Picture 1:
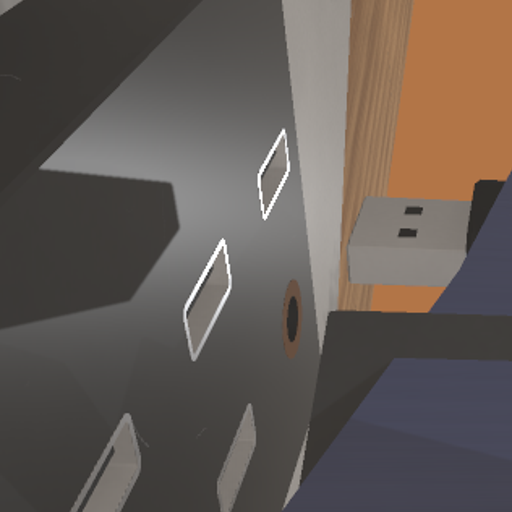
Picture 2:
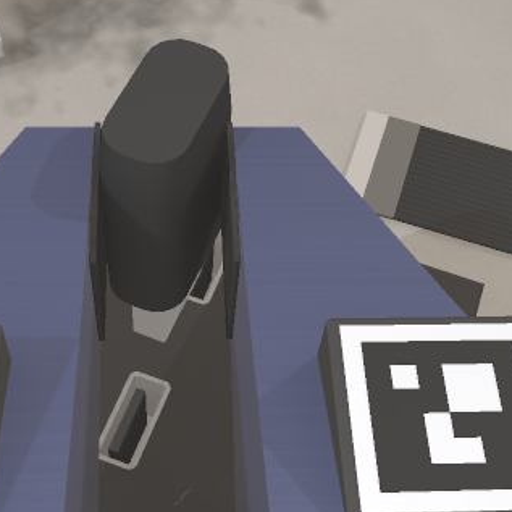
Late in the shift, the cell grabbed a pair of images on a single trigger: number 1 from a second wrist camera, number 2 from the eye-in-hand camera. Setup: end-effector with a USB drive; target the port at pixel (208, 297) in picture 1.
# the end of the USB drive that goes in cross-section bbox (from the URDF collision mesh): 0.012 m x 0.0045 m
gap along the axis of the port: 11.7 mm
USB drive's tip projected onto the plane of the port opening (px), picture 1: [242, 233]
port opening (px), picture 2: [133, 419]
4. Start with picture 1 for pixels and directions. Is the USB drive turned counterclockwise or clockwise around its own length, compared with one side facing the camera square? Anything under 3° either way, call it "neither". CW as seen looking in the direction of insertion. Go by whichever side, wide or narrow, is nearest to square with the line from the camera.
counterclockwise
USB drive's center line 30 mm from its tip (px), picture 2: [167, 156]
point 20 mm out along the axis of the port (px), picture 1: [424, 304]
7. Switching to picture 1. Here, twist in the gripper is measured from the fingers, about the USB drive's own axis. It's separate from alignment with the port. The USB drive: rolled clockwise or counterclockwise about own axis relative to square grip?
clockwise
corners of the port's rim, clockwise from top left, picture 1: [222, 243], [229, 284], [193, 355], [184, 312]
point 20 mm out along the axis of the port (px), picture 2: [127, 349]
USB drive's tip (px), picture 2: [167, 300]
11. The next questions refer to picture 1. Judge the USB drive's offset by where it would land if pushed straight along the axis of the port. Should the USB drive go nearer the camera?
Yes
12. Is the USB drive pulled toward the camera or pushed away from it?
pushed
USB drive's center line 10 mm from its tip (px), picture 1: [452, 242]
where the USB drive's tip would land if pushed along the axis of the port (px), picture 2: [168, 343]
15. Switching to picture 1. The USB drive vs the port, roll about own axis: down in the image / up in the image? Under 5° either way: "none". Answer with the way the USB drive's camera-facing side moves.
none
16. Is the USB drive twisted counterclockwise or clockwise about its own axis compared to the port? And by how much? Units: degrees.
clockwise, 2°
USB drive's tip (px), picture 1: [356, 238]
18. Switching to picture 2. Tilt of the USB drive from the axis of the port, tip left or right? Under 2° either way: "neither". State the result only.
neither
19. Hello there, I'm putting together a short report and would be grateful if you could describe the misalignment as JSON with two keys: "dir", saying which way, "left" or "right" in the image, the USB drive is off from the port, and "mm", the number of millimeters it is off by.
{"dir": "right", "mm": 5.2}
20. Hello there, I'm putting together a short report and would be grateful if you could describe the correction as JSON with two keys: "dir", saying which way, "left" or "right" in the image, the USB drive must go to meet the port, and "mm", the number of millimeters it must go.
{"dir": "left", "mm": 5.2}
